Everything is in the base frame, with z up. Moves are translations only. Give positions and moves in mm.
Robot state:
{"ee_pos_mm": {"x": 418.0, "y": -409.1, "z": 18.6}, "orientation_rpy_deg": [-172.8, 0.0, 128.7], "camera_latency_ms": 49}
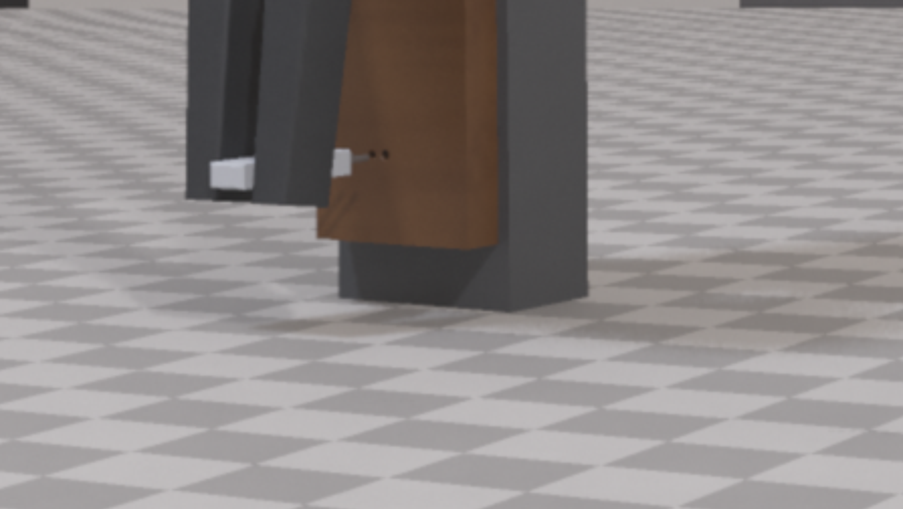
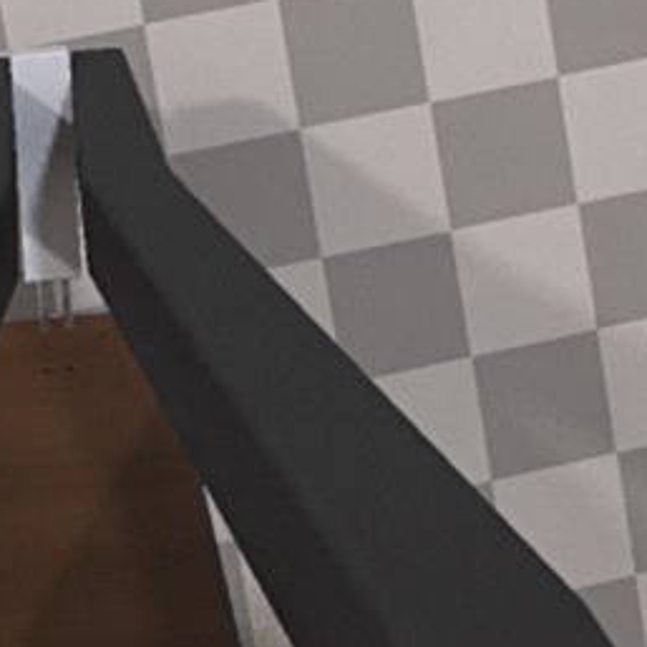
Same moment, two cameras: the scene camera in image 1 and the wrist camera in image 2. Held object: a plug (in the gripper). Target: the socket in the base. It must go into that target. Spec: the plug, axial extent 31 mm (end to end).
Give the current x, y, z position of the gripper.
{"x": 418.0, "y": -409.1, "z": 18.6}
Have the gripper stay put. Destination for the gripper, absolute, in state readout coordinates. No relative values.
{"x": 418.0, "y": -409.1, "z": 18.6}
